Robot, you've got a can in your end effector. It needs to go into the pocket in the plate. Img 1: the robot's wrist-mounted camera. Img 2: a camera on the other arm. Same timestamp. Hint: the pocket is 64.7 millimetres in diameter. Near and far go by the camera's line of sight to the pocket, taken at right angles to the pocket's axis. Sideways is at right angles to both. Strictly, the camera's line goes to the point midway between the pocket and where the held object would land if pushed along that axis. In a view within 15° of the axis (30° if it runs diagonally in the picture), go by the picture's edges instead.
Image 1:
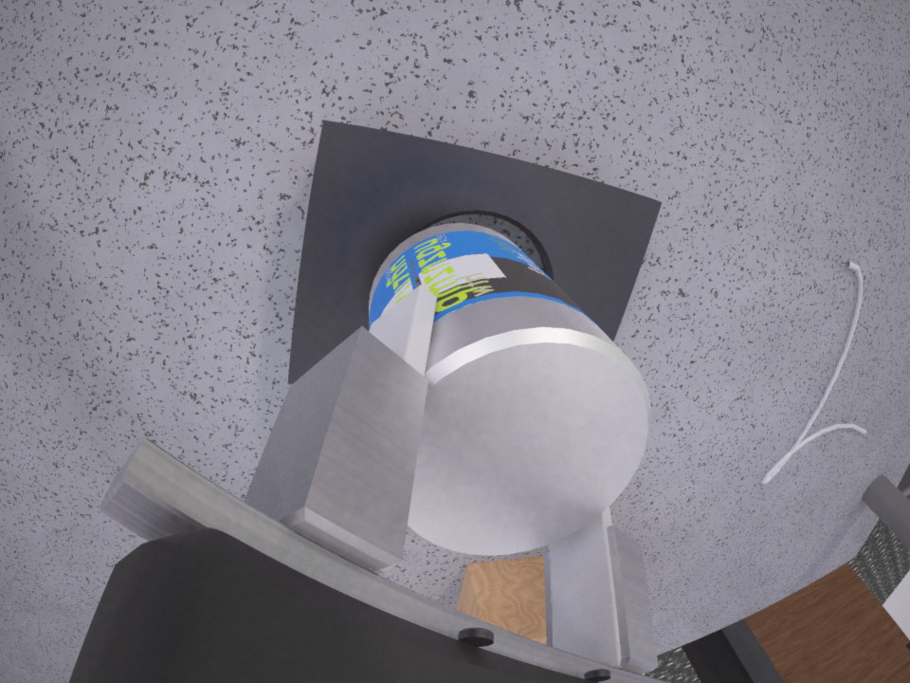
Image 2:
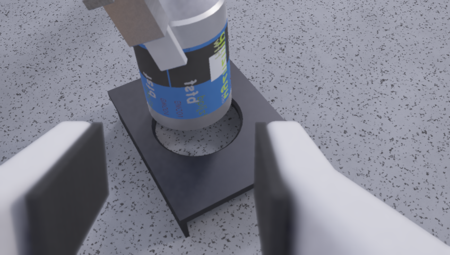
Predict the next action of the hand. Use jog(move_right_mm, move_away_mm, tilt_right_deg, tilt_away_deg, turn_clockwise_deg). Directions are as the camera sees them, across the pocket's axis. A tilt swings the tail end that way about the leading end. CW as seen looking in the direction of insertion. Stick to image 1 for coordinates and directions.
jog(7.0, 6.0, 1, 1, 0)
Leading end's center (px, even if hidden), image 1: (454, 305)
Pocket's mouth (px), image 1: (471, 297)
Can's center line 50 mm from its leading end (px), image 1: (484, 373)
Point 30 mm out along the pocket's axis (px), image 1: (490, 330)
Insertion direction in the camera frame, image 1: [-0.19, -0.45, 0.87]
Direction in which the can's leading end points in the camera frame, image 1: [-0.17, -0.44, 0.88]
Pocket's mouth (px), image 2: (197, 119)
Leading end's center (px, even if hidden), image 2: (190, 101)
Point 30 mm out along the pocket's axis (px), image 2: (193, 91)
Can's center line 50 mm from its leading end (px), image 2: (181, 47)
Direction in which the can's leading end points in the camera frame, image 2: [0.05, 0.67, 0.74]
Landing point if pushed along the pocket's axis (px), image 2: (191, 112)
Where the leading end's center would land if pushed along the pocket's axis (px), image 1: (448, 293)
